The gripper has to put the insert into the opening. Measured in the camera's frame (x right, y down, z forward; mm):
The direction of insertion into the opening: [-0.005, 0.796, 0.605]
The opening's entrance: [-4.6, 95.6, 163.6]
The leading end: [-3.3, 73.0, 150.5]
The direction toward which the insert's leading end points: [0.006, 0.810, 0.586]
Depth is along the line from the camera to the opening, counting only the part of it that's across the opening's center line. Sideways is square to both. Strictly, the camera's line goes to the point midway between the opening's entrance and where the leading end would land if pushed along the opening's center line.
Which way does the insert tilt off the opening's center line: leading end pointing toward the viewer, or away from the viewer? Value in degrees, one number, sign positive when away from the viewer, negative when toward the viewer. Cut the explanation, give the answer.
-1
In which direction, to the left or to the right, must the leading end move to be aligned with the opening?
Left
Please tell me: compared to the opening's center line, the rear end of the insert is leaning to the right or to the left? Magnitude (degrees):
1° left
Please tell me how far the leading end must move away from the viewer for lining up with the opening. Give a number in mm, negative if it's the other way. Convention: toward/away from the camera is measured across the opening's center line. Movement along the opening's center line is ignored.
-3.1
